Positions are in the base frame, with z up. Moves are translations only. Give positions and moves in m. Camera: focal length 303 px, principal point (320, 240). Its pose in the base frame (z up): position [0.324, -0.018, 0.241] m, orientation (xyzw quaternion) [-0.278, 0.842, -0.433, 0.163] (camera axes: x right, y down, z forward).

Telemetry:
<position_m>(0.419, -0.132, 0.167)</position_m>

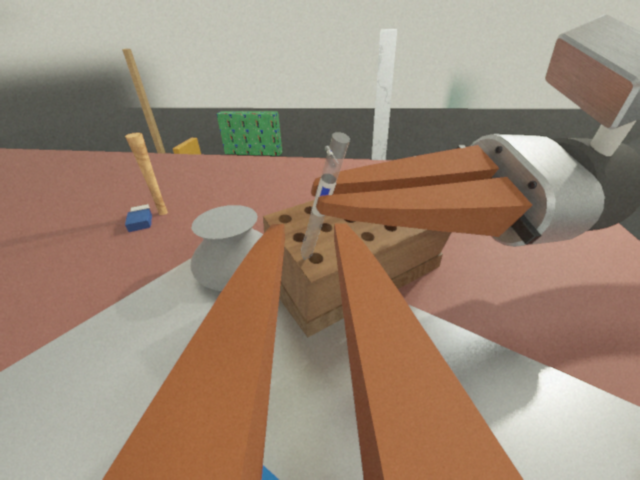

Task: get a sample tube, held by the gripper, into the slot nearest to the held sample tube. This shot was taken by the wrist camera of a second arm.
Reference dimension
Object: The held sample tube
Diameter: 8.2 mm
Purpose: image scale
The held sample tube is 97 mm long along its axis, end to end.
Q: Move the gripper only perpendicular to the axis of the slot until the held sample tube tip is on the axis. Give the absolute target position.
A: (0.414, -0.138, 0.166)
